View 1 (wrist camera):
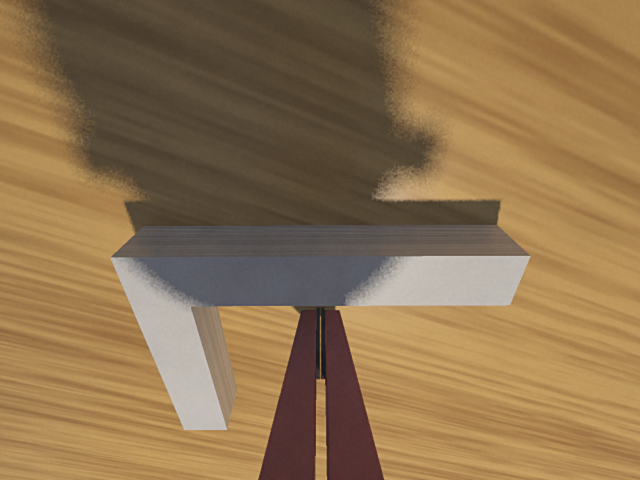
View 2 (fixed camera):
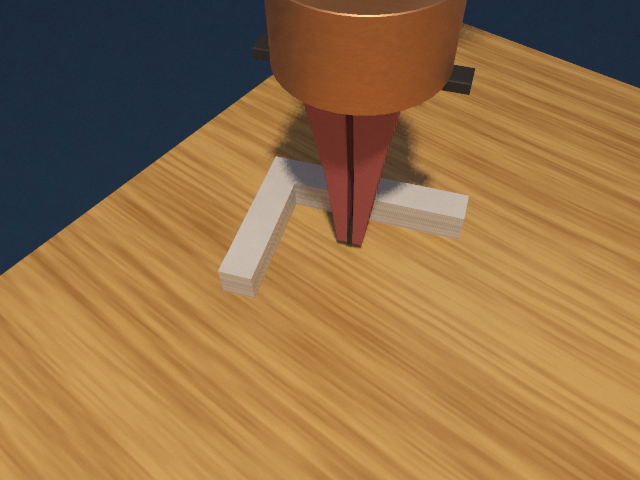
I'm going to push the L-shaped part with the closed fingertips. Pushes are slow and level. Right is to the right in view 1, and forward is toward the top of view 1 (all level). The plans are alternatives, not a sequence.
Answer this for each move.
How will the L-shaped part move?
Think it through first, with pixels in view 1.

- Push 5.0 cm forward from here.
Center of mass: (267, 304)
Path: (320, 320) to (320, 212)
Looking along the push, its line passes 2.1 cm right of the center of mass.
Pushing on the right turns it counterclockwise.
Answer: It slides, and turns counterclockwise by about 15° (seen from above).

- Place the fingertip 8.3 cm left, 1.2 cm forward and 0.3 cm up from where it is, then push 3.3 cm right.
Center of mass: (267, 304)
Path: (106, 302) to (191, 302)
The line of the push goes through the center of mass.
That leaves almost no lever to turn it.
Answer: It slides along with almost no turn.

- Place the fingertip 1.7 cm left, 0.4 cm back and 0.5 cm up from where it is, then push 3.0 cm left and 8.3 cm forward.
Center of mass: (267, 304)
Path: (278, 336) to (145, 122)
Looking along the push, its line passes 0.2 cm left of the center of mass.
That leaves almost no lever to turn it.
Answer: It slides along with almost no turn.

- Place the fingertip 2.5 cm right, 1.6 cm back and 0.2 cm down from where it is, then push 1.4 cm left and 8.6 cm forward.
Center of mass: (267, 304)
Path: (376, 344) to (357, 150)
Looking along the push, its line passes 4.1 cm right of the center of mass.
Pushing on the right turns it counterclockwise.
Answer: It slides, and turns counterclockwise by about 40° (seen from above).

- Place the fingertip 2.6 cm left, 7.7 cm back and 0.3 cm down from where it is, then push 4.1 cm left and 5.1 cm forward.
Center of mass: (267, 304)
Path: (272, 417) to (175, 355)
Looking along the push, its line passes 6.0 cm left of the center of mass.
Pushing on the left turns it clockwise.
Answer: It slides, and turns clockwise by about 25° (seen from above).
